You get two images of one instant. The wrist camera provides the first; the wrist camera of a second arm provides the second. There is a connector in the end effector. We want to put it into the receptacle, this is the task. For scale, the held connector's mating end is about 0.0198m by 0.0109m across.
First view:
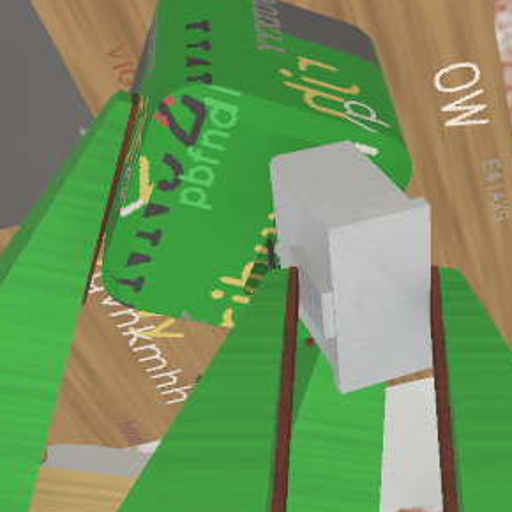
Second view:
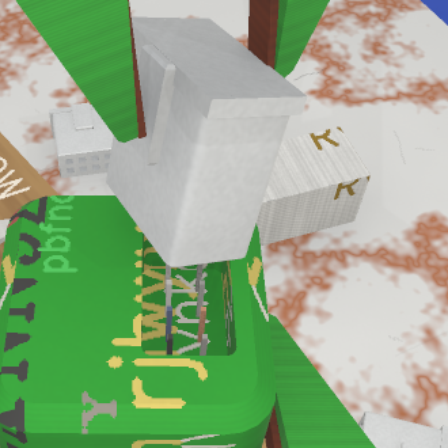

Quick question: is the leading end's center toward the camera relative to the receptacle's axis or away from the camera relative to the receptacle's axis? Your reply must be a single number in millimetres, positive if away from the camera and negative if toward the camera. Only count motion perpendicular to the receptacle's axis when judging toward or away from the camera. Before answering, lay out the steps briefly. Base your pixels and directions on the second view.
The second view: leading end at [172, 218], receptacle at [186, 287]
The first view: leading end at [317, 219], receptacle at [304, 248]
Let g be the gap along the axis, d the offset away from the second view's camera, and s the offset to the right in the second view
s ≈ -2.4 mm
In the second view it looks 8.5 mm out along the axis: 0.63 g + 0.78 d + 0.02 s = 8.5
In the first view it looks -3.4 mm out along the axis: 0.64 g - 0.65 d + 0.41 s = -3.4
Solving: g = 4.0 mm, d = 7.7 mm
So: 7.7
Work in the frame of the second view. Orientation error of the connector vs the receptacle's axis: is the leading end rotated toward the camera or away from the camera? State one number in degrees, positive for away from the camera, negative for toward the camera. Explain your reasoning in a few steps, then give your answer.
If it were straight, the connector would be seen about 44° from end-on
It's seen about 59° from end-on
Its tail end leans 59 - 44 = 15° away from the camera, so its leading end points toward the camera
So: -15
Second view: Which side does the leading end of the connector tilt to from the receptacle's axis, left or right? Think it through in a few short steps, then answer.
Leading end at [172, 218]
20 mm back along its center line: [208, 63]
If it were straight, that would be at [179, 84]
The difference has a component of 27.7 px right
At about 9.4 px/mm, that's 27.7 / 9.4 = 2.9 mm
Its tail end leans asin(2.9 / 20) = 8° that way, so its leading end points left
So: Left
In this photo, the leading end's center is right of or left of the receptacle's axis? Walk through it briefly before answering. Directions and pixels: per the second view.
Leading end at [172, 218], receptacle at [186, 287]
Gap along the axis ≈ 4.1 mm
Pushed straight in, it lands at [171, 240]
Its miss has a component of 18.5 px left
Scale that way ≈ 7.88 px/mm
Offset = 18.5 / 7.88 = 2.3 mm
So: Left
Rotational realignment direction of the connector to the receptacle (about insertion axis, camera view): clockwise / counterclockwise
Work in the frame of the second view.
clockwise
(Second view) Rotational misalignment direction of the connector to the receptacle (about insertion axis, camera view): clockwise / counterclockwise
counterclockwise
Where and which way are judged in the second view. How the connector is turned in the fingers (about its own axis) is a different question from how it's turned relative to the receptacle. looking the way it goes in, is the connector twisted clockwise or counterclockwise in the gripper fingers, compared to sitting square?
counterclockwise
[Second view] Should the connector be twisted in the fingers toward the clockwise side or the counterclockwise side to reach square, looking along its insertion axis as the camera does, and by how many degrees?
the clockwise side, 3 degrees
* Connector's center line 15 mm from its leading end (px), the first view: [362, 276]
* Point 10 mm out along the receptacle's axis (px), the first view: [312, 298]
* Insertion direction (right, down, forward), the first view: [-0.13, -0.64, 0.75]
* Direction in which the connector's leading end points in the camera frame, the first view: [-0.37, -0.47, 0.80]
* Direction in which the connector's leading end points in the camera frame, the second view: [-0.17, 0.75, 0.64]
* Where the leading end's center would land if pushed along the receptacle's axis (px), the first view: [313, 199]
